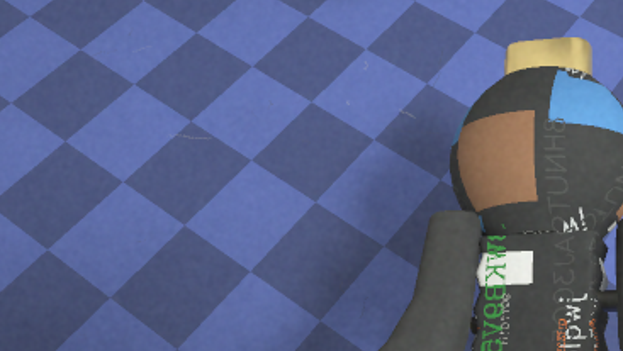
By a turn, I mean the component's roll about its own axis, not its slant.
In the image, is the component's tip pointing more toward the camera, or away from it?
Away

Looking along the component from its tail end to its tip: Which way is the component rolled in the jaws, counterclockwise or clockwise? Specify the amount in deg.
Counterclockwise, 14°

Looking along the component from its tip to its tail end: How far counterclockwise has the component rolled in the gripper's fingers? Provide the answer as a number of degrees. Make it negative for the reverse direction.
-14
